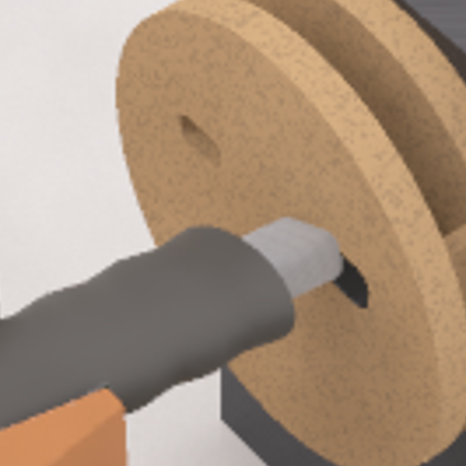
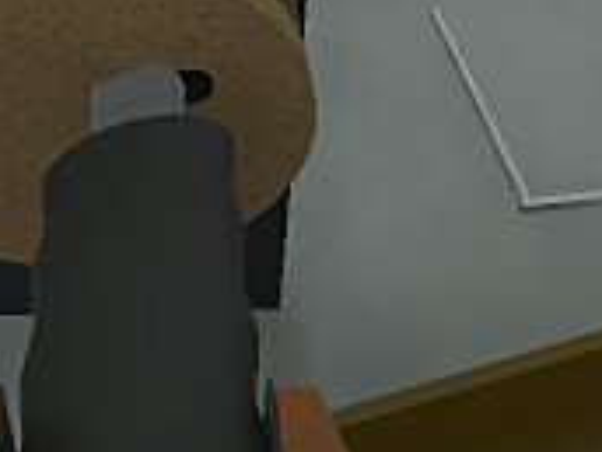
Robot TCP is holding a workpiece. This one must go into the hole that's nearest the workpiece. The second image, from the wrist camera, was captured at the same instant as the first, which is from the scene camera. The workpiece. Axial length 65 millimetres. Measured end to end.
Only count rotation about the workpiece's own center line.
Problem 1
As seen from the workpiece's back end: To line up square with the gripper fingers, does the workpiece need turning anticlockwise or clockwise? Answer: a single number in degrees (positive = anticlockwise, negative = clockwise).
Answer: -25
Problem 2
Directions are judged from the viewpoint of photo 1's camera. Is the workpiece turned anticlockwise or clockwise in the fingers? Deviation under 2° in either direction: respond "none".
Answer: anticlockwise
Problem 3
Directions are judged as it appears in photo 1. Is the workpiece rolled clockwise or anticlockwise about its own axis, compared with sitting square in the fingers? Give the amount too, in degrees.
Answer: anticlockwise, 25°
